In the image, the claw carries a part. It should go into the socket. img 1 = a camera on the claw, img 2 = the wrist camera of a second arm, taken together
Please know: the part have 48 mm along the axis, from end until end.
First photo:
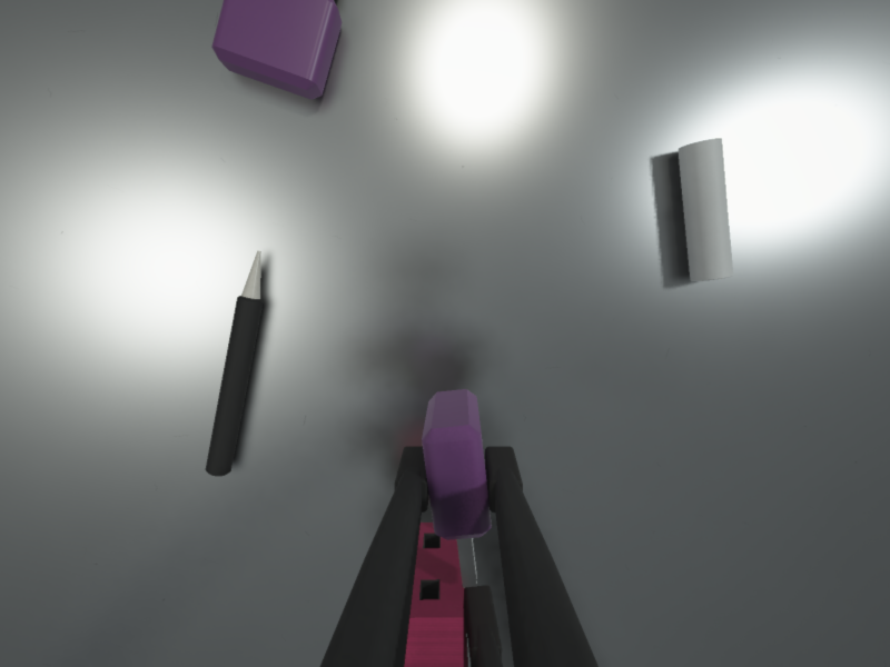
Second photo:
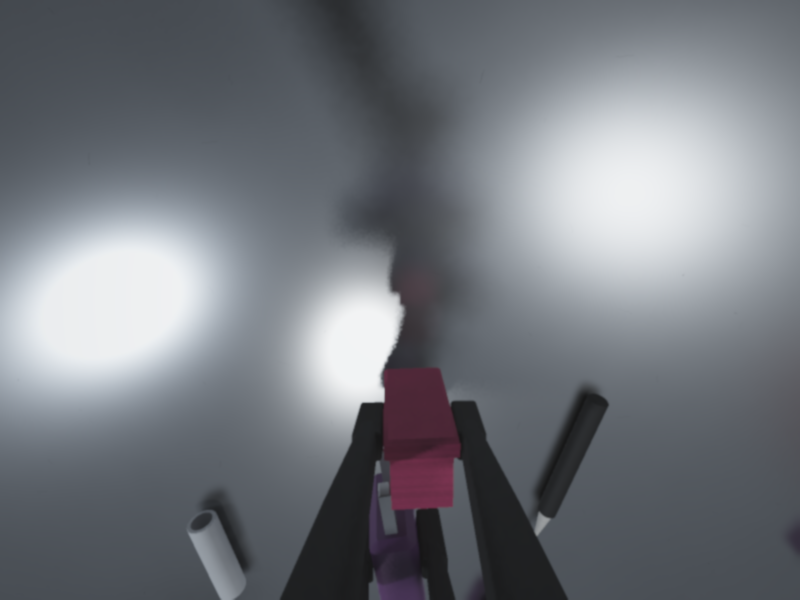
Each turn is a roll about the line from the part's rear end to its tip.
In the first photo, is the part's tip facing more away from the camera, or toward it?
Away
